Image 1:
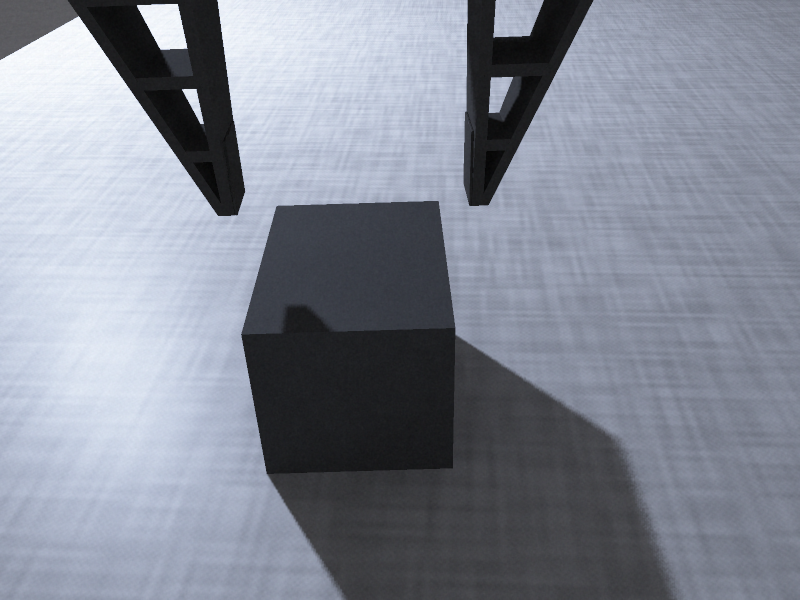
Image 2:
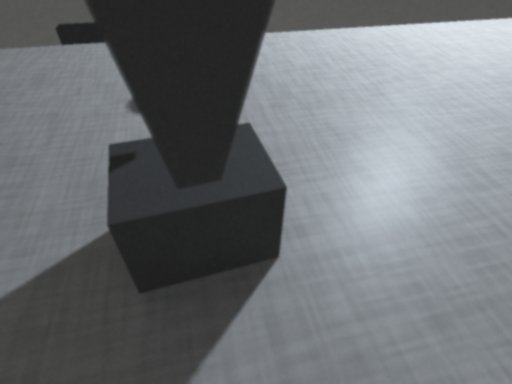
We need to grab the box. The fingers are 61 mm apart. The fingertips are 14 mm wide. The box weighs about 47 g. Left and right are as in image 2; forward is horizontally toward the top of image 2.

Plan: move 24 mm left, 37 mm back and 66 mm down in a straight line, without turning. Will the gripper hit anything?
Yes
